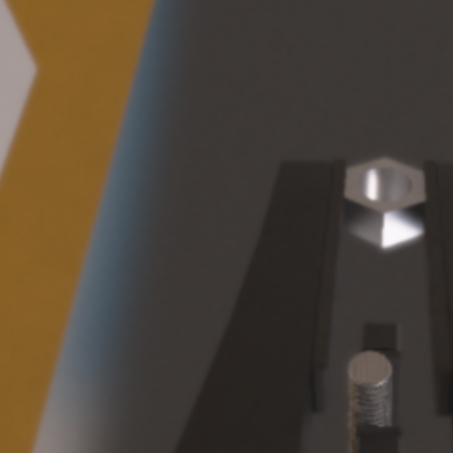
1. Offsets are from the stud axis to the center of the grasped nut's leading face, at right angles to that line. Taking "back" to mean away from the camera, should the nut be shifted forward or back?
back
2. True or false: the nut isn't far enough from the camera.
True
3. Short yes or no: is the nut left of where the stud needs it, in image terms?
No
